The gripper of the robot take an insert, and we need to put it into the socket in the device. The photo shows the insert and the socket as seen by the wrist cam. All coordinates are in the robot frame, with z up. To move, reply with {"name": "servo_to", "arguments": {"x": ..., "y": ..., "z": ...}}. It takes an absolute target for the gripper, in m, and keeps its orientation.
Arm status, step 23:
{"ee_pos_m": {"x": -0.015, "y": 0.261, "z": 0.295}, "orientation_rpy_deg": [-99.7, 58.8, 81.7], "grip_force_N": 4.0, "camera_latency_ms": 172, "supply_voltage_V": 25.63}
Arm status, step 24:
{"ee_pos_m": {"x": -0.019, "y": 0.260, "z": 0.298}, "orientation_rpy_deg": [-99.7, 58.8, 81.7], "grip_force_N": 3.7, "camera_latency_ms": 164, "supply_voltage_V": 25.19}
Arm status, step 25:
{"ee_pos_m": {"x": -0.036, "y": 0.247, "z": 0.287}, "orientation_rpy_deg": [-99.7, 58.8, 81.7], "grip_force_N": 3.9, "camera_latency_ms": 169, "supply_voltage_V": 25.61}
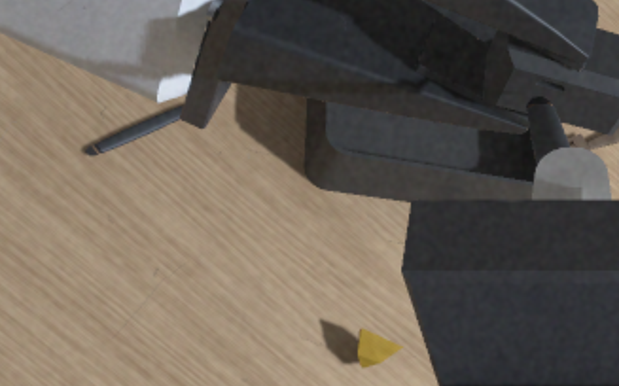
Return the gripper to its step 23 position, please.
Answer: {"name": "servo_to", "arguments": {"x": -0.015, "y": 0.261, "z": 0.295}}
